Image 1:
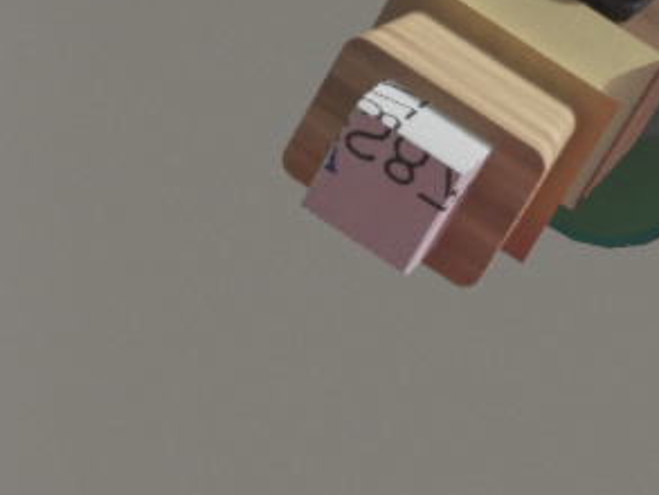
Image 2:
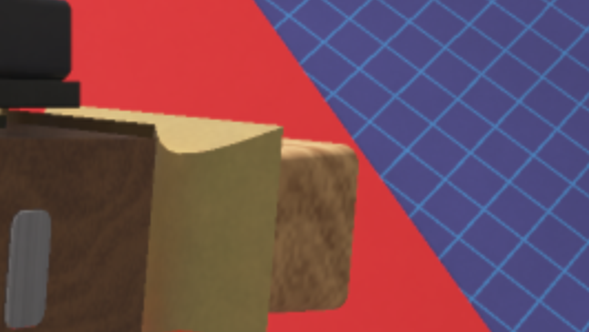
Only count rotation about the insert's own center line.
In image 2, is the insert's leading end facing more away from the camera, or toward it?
Away
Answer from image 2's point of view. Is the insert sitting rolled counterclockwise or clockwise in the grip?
Clockwise
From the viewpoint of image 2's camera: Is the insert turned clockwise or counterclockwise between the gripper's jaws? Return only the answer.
Clockwise
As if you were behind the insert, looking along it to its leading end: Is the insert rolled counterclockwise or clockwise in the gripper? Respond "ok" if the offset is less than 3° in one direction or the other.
Clockwise
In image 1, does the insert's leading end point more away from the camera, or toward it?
Toward
